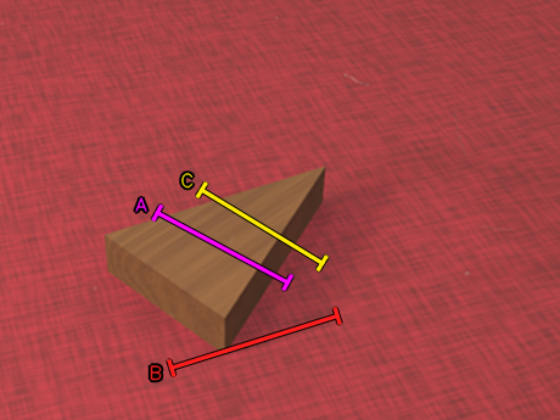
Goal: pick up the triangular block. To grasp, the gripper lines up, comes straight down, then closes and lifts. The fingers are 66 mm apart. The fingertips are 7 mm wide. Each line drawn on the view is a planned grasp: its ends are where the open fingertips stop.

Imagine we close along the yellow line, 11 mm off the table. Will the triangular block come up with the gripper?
Yes
